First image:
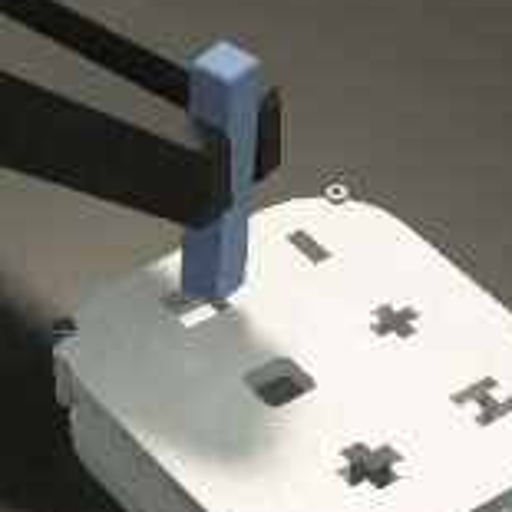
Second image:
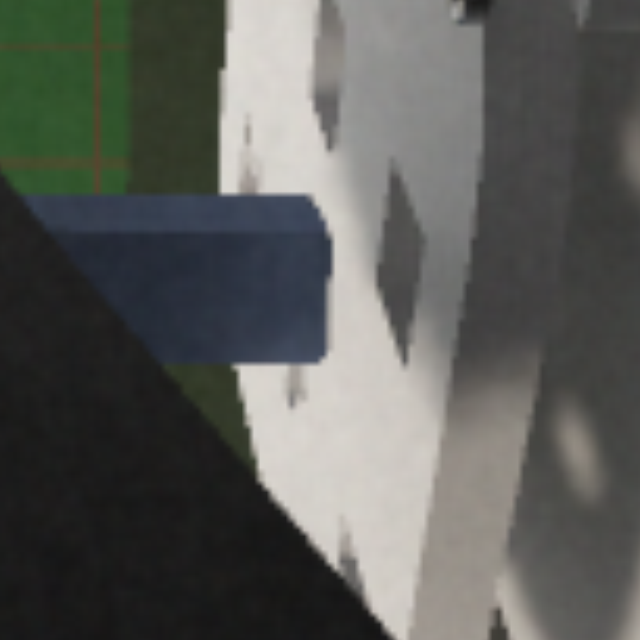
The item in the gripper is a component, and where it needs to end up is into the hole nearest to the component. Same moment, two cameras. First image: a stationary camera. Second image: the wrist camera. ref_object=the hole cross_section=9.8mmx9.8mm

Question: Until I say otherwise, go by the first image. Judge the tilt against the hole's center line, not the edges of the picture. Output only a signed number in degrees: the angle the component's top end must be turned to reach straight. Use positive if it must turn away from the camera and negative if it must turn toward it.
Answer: 2
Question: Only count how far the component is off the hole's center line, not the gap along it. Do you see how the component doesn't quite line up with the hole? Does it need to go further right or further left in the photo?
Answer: It needs to go further left.
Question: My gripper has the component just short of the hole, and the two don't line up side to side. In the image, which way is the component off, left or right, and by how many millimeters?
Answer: Right, 3 mm
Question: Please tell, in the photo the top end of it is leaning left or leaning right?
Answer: right
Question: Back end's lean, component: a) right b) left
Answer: a
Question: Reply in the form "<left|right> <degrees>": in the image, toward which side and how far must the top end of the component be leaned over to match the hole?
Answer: left 4
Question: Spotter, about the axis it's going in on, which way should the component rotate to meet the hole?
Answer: Clockwise
